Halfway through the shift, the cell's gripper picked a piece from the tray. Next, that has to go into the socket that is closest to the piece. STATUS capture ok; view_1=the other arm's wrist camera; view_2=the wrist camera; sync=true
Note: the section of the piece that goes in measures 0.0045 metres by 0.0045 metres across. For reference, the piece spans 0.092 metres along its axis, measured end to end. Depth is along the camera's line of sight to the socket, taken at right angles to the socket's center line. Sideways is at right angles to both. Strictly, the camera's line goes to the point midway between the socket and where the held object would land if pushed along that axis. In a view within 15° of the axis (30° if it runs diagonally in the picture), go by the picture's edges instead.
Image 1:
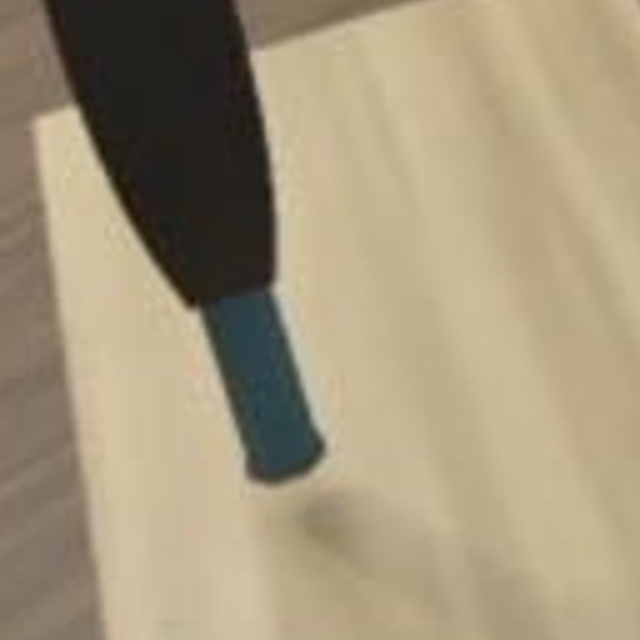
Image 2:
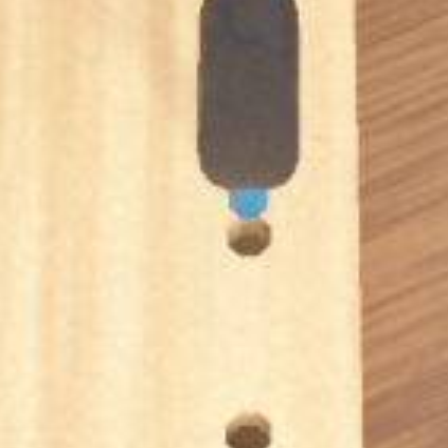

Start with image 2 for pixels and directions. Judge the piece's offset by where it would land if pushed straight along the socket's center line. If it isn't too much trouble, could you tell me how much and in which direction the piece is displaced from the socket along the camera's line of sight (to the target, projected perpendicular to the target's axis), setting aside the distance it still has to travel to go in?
3.2 mm away from the camera
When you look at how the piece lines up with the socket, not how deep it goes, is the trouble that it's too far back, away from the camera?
Yes
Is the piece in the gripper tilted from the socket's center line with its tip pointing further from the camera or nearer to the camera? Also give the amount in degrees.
Further, 2°
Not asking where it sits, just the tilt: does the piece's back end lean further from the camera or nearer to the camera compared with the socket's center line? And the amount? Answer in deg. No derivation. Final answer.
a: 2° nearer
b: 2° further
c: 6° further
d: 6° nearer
a
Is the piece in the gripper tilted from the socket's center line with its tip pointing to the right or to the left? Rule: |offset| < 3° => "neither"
neither
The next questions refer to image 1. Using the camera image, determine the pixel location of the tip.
(283, 451)
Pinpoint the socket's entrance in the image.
(285, 456)
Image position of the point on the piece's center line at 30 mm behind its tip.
(156, 44)
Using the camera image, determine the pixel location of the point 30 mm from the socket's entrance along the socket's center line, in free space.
(165, 66)
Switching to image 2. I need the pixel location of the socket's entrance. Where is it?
(248, 235)
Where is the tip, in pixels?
(248, 200)
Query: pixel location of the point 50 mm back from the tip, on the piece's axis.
(249, 26)
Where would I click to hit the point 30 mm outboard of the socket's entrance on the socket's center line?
(248, 138)
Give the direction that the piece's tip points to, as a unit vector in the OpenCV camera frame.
[0.00, 0.30, 0.96]
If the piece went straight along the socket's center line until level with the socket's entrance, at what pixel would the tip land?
(248, 209)
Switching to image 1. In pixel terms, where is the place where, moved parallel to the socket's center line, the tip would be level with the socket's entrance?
(294, 486)
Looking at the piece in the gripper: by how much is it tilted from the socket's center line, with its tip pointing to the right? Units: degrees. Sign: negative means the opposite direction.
0
